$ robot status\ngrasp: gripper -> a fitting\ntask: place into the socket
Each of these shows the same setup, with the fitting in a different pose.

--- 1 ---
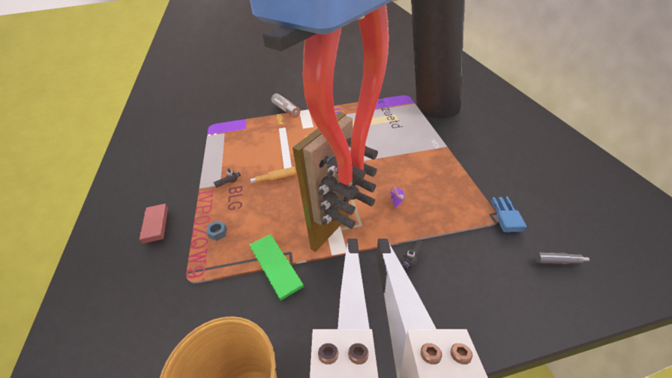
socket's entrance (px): [321, 163]
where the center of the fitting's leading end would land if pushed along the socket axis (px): [324, 159]
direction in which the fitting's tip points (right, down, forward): [-0.87, -0.40, 0.30]

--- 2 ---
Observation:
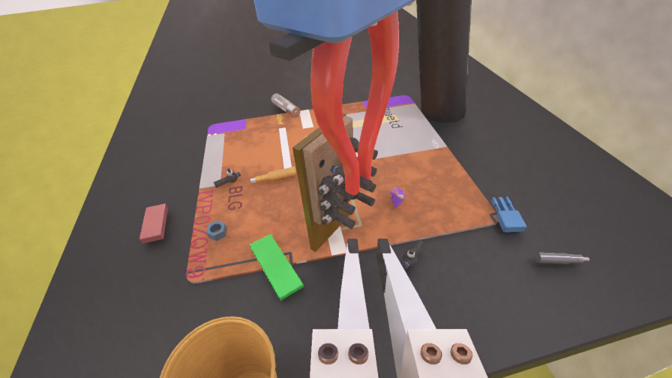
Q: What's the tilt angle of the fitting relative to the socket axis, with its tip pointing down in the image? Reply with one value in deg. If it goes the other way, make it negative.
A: 0.0
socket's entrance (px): [321, 163]
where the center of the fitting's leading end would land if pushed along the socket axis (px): [321, 163]
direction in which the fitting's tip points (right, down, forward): [-0.79, -0.40, 0.47]

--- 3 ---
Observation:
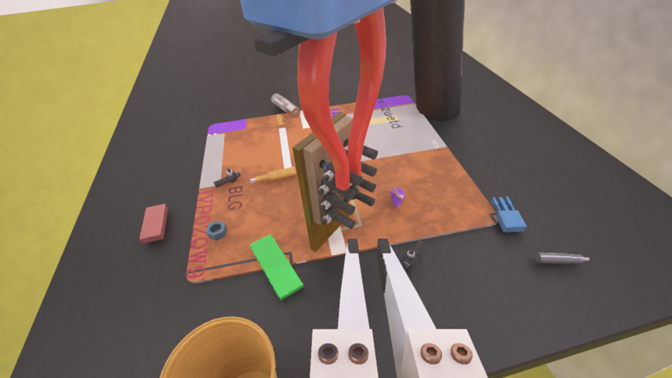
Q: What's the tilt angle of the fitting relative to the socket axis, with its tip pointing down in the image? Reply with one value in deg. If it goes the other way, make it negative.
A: 0.0
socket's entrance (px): [321, 163]
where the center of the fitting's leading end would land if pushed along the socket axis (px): [321, 163]
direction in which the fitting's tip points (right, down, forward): [-0.79, -0.40, 0.47]

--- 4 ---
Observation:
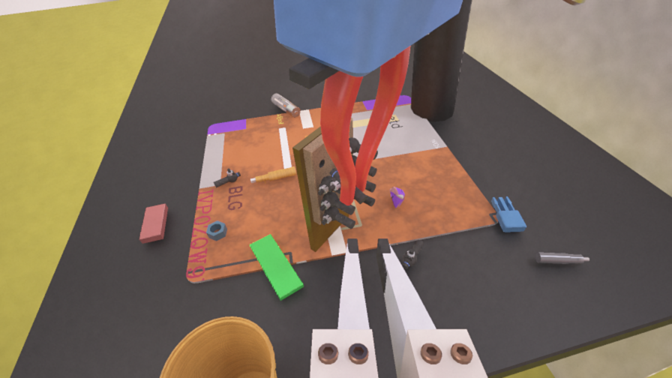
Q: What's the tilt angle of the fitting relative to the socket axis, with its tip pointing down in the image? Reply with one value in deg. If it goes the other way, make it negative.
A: -16.7
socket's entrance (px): [321, 163]
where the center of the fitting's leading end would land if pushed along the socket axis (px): [320, 165]
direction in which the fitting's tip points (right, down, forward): [-0.69, -0.66, 0.30]

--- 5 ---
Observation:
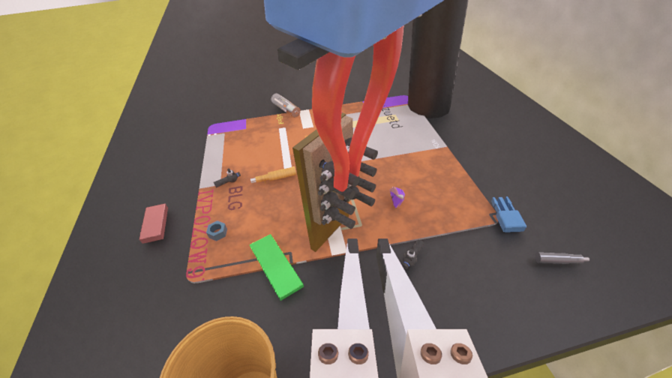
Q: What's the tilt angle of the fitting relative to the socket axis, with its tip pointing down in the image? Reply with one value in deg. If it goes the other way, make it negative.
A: -2.3
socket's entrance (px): [321, 163]
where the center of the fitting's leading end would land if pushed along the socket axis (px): [322, 163]
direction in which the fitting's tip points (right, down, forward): [-0.75, -0.43, 0.50]

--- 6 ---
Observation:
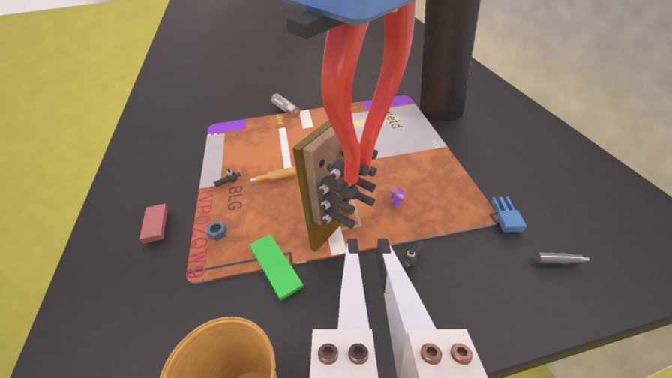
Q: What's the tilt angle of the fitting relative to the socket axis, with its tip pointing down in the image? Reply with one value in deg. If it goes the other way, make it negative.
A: 15.9
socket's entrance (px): [321, 163]
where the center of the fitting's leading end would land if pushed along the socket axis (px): [322, 164]
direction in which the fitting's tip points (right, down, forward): [-0.80, -0.11, 0.59]

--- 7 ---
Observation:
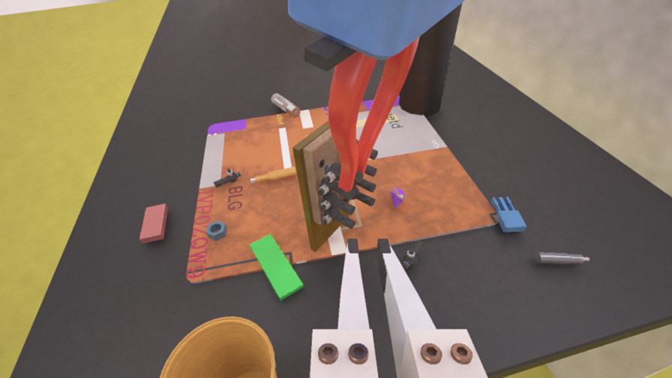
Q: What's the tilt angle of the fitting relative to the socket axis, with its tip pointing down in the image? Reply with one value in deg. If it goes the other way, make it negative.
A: 7.6
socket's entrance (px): [321, 163]
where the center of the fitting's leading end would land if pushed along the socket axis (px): [321, 166]
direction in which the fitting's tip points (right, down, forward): [-0.70, -0.23, 0.67]

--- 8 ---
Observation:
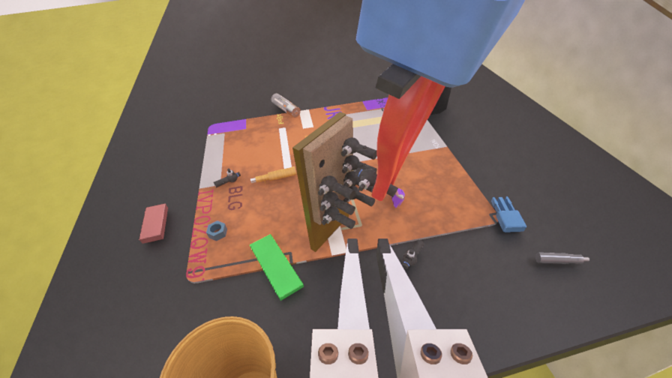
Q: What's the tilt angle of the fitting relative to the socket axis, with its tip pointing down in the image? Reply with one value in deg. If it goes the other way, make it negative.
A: -4.6
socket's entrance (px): [321, 163]
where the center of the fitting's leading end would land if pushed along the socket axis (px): [329, 158]
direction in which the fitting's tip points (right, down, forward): [-0.83, -0.49, 0.27]
